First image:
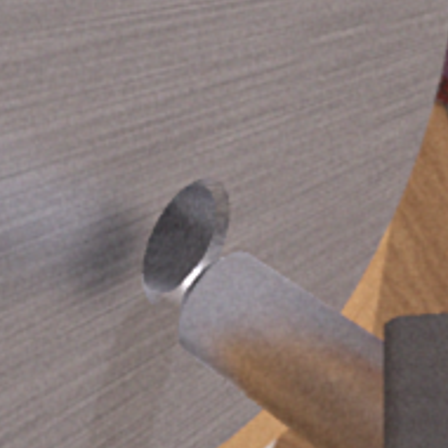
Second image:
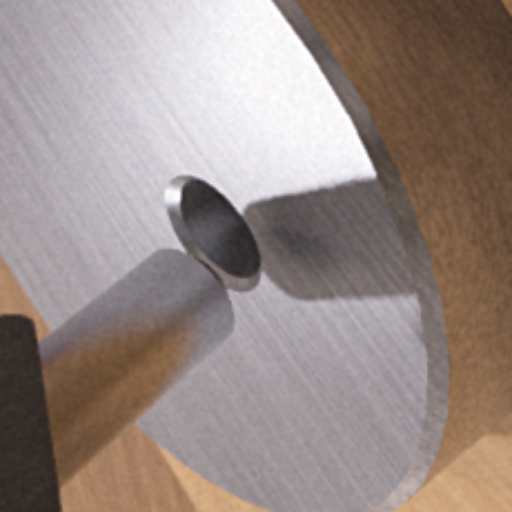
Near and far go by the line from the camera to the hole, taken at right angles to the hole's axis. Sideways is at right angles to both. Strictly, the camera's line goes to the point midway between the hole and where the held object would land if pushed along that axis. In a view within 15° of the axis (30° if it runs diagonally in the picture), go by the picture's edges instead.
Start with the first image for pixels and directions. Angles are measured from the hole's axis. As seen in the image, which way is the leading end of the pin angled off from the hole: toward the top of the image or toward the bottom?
top

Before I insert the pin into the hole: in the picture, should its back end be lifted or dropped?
Lifted

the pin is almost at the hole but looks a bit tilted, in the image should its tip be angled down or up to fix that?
its tip should be angled down.

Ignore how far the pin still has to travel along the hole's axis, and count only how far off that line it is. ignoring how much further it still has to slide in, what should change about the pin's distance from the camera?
make it farther

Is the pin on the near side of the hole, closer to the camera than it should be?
Yes

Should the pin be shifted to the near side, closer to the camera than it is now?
No

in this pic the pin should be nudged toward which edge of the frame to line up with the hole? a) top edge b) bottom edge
a
